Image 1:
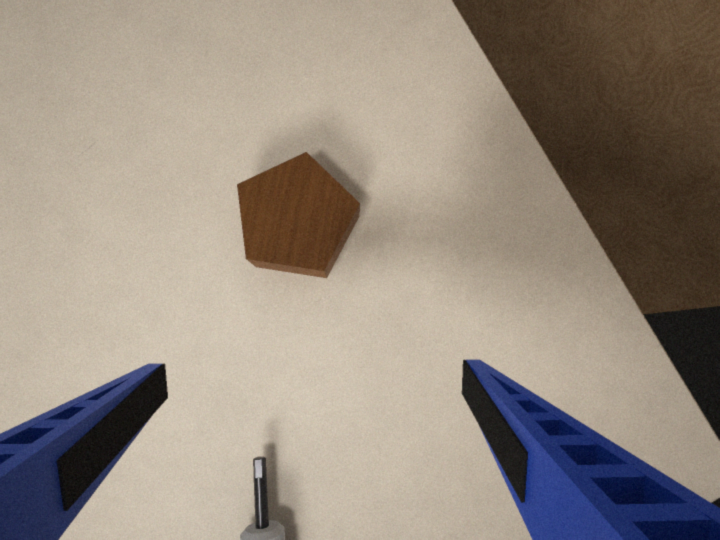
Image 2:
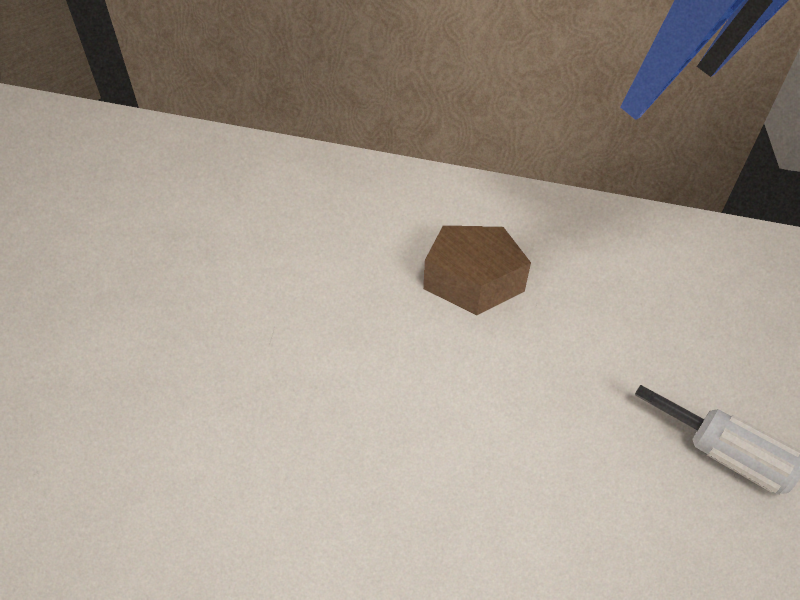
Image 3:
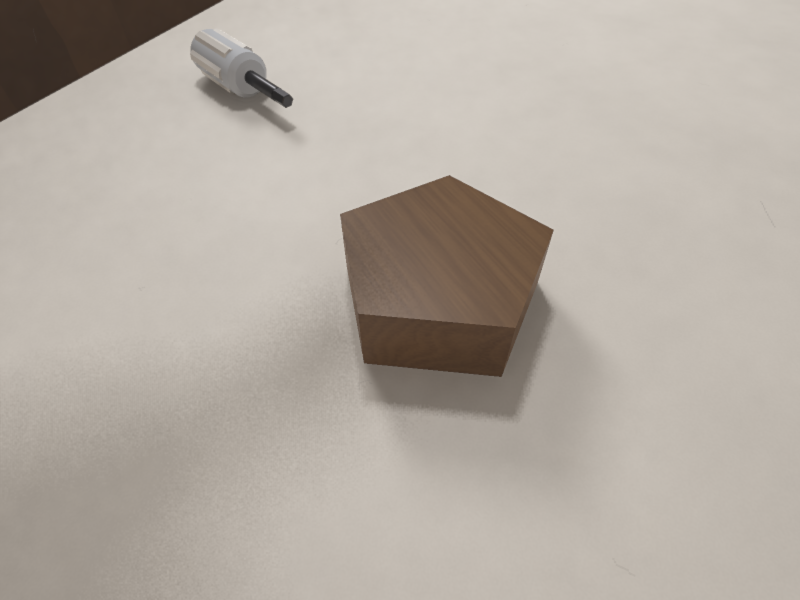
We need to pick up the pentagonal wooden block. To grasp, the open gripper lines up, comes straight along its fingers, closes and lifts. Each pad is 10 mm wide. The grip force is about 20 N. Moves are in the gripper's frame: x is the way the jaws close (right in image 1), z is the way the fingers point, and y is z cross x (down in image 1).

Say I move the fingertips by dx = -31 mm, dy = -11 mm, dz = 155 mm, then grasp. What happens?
It's held firmly, and lifts cleanly.
